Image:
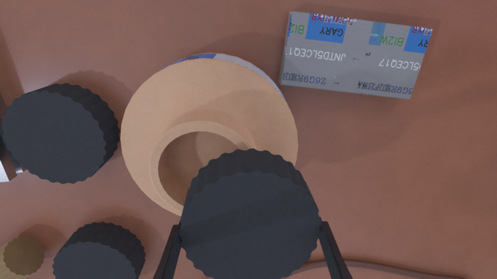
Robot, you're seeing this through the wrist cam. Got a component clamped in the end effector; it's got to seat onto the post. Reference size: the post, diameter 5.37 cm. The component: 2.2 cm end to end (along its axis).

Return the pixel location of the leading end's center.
[248, 204]
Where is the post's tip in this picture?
[203, 173]
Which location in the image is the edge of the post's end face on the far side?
[199, 216]
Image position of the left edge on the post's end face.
[150, 167]
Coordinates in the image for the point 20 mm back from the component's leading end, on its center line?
[250, 231]
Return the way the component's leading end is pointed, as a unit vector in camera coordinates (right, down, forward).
[-0.06, -0.37, 0.93]
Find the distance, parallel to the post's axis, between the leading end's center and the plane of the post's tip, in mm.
4.5 mm
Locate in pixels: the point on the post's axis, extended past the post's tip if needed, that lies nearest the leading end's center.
[202, 177]
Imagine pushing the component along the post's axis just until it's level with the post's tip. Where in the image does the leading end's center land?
[248, 199]
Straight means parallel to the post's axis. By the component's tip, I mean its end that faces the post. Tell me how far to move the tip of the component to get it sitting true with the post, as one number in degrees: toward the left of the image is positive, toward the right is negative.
-3°
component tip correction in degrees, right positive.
3
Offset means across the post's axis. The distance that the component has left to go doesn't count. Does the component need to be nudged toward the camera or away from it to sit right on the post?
Toward it
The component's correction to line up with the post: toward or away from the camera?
Toward
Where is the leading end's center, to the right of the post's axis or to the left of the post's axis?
right
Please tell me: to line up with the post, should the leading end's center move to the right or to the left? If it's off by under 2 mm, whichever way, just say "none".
left
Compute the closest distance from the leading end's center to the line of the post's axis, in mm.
26.5 mm
